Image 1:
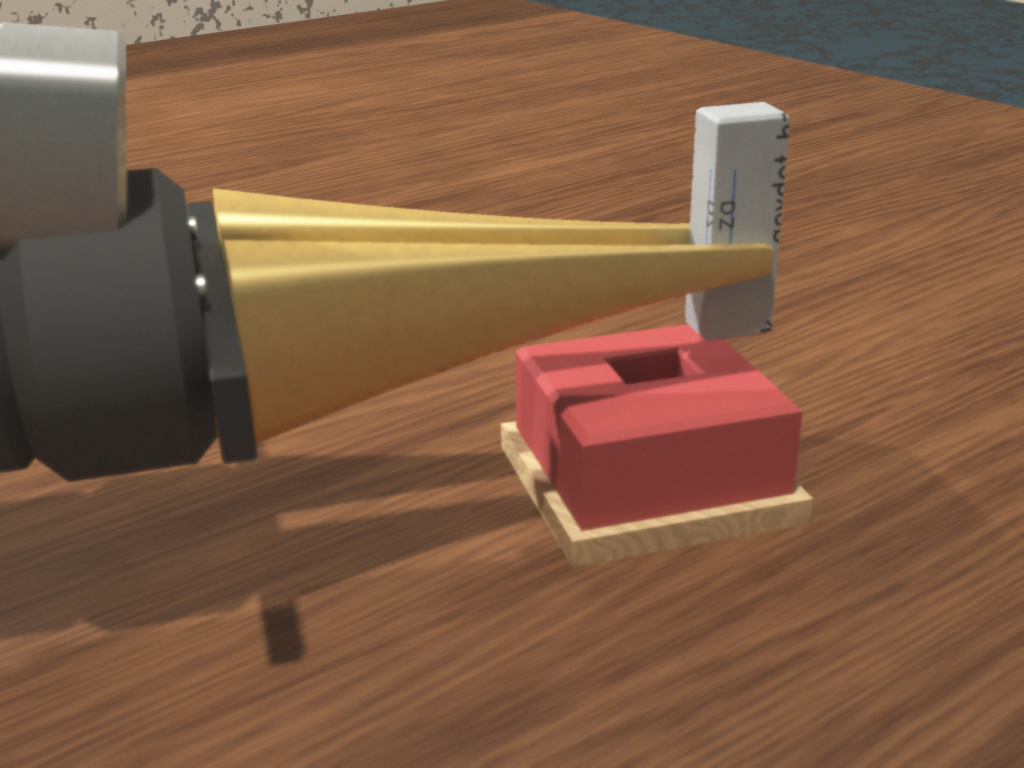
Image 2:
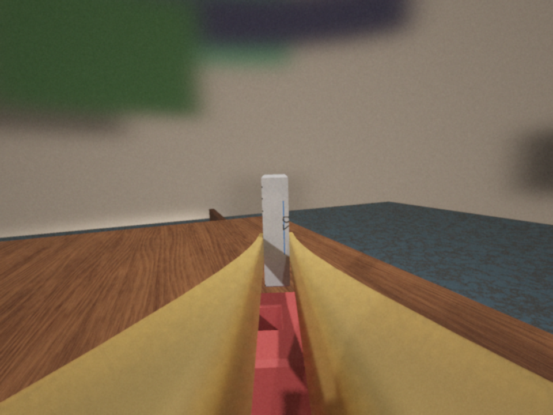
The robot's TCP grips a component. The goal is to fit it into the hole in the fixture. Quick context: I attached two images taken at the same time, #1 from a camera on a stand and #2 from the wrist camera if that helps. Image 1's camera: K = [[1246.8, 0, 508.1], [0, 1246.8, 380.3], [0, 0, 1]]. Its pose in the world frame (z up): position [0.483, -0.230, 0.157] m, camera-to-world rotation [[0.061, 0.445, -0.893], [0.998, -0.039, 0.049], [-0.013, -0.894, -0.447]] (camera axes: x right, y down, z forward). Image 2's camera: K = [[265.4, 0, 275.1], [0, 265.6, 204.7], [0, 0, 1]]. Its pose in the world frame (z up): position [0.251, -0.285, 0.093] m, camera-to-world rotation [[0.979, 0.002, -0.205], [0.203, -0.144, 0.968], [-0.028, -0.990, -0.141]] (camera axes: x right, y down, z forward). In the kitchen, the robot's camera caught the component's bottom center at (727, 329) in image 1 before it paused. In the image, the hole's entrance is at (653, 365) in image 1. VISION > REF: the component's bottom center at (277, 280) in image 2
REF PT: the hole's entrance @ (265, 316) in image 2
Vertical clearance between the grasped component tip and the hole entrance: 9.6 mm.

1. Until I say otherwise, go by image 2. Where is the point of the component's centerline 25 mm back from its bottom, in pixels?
(275, 229)

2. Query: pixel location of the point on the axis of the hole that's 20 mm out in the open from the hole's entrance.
(263, 272)

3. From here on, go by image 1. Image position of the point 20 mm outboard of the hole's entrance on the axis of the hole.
(656, 285)

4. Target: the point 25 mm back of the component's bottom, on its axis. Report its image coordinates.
(734, 225)

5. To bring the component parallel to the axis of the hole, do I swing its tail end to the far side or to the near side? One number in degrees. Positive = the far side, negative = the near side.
0

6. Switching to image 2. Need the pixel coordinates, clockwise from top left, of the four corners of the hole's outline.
(251, 306), (280, 305), (281, 328), (248, 330)

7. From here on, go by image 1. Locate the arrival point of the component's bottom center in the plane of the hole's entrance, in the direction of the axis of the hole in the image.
(724, 367)

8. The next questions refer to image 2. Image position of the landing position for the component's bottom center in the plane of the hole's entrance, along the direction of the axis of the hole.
(277, 298)

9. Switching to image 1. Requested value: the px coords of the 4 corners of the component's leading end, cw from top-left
(689, 324), (747, 317), (765, 333), (706, 341)

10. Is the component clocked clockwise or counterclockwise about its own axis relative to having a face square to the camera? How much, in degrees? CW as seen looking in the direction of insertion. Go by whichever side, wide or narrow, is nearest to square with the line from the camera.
Counterclockwise, 26°

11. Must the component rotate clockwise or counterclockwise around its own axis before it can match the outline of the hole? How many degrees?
Counterclockwise, 1°
